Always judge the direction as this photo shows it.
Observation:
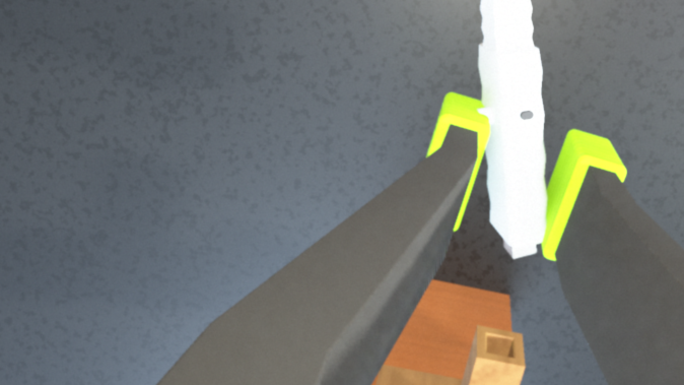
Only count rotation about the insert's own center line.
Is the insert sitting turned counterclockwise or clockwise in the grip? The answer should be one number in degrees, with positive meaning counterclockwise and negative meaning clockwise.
20
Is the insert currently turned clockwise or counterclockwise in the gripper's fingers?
Counterclockwise
